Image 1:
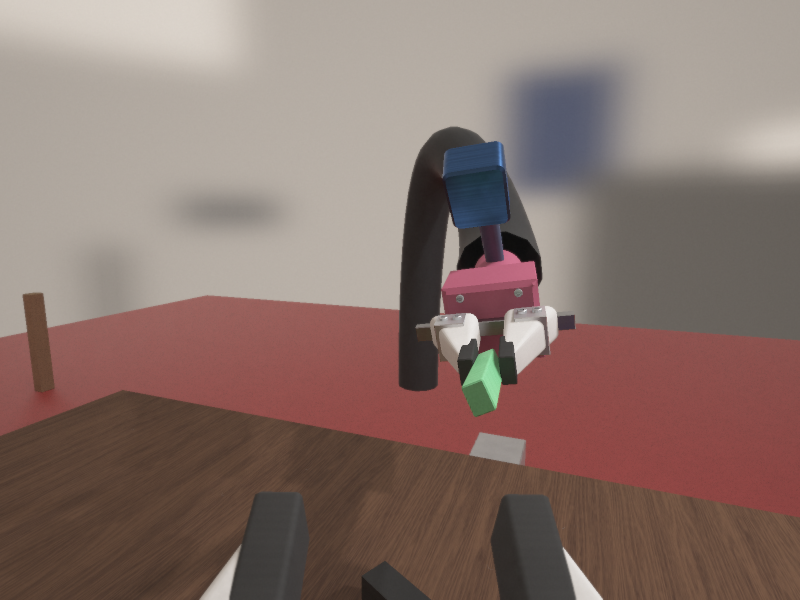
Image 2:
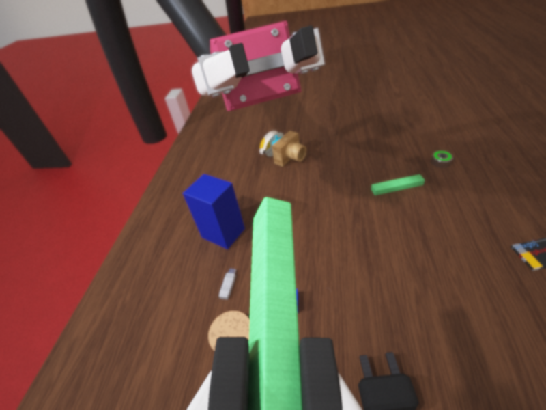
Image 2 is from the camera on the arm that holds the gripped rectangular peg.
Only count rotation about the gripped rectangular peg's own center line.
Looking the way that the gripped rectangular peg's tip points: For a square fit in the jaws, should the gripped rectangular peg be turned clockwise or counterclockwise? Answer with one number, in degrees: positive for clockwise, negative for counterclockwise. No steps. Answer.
-18.5
